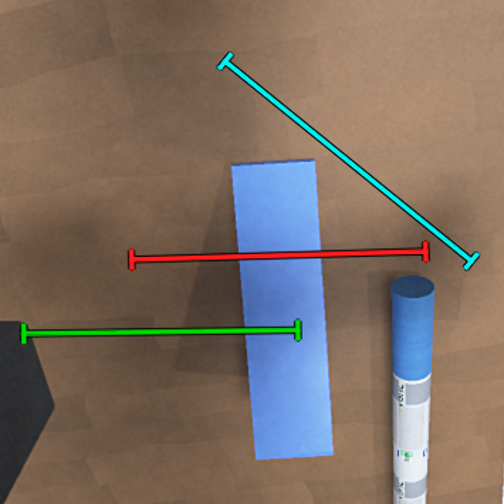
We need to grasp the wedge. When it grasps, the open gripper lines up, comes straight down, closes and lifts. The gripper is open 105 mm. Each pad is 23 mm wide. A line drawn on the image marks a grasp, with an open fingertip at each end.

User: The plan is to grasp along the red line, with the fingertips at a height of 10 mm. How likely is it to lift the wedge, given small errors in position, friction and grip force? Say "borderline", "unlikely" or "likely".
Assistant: likely
